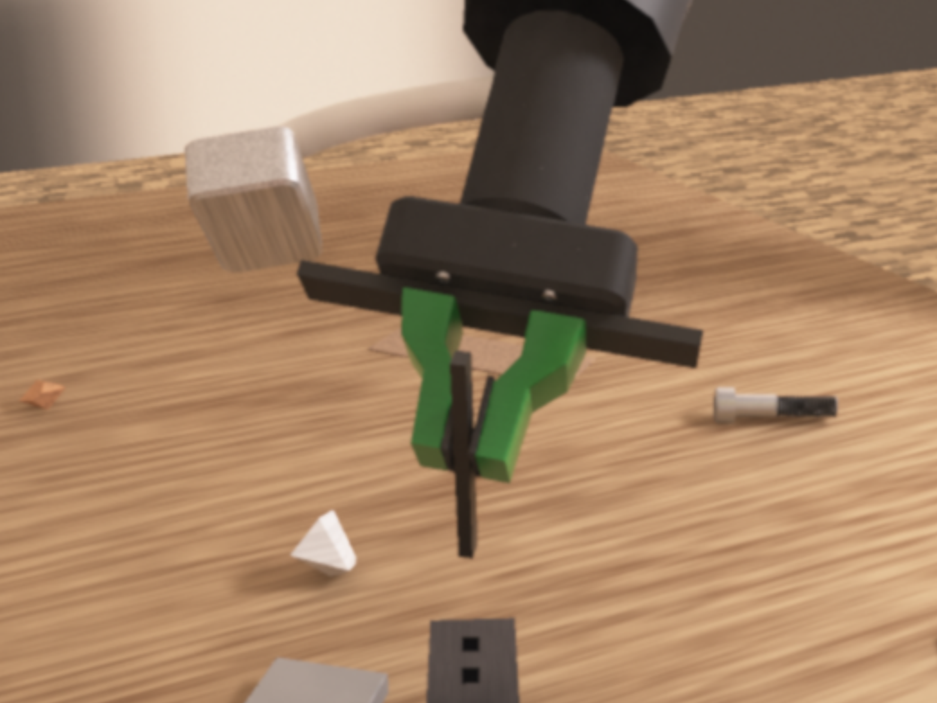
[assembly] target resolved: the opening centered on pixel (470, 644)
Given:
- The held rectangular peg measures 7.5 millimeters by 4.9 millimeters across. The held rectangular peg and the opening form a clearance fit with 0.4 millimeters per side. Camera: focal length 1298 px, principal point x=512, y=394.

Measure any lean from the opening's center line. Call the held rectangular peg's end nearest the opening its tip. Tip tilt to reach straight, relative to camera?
10° toward the camera.
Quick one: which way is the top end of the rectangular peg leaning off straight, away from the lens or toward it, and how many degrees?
Toward the lens, 10°
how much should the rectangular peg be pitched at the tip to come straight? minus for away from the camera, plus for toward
+10°
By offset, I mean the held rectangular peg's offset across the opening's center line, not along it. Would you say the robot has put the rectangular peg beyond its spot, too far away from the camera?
Yes
